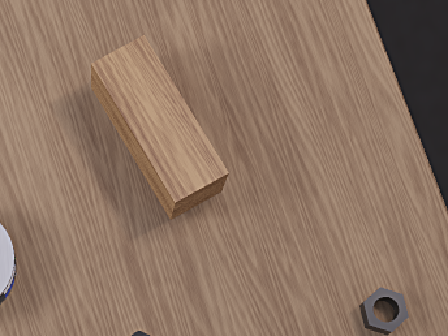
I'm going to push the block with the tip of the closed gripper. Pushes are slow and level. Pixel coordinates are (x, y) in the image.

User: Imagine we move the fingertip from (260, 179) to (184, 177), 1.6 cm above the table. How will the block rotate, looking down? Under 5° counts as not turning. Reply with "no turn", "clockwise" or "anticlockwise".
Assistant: clockwise
